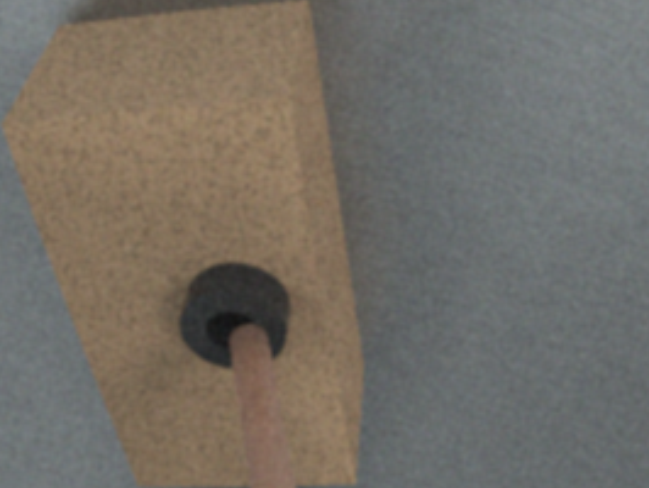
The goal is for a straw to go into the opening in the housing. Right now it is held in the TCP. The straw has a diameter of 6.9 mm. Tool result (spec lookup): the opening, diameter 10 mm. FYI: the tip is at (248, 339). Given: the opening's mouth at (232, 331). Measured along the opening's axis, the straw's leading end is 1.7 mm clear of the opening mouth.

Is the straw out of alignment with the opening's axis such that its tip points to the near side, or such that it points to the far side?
Far side
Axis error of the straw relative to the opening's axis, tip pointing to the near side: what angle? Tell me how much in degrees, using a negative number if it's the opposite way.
-7
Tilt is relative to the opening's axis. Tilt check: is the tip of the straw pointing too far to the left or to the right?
left
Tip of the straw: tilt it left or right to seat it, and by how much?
Right by 12°
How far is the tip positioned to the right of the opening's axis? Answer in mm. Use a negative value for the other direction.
3.1
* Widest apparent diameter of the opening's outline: 55 px
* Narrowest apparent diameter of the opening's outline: 39 px
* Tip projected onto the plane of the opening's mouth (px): (249, 333)
